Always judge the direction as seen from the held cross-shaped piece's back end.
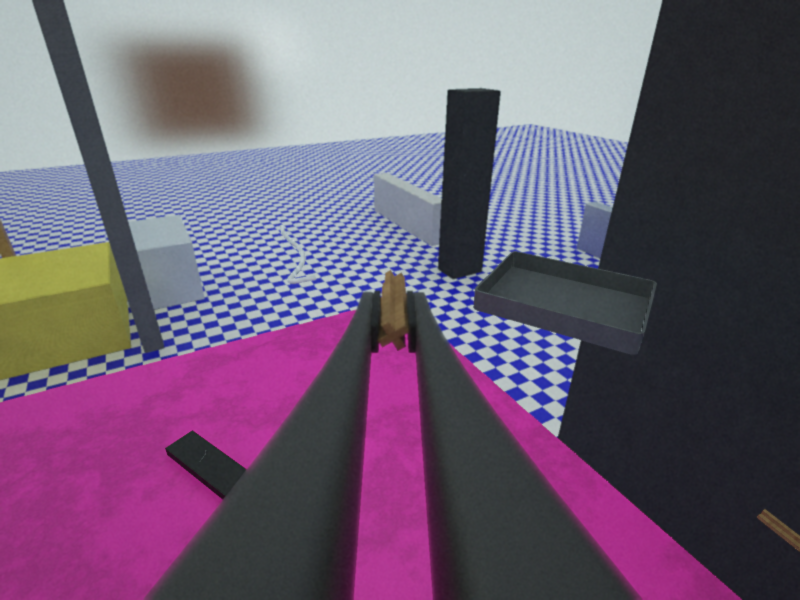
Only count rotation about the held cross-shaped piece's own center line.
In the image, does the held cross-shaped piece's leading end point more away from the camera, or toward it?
Away
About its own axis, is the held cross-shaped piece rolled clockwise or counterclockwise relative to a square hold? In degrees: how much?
Counterclockwise, 31°
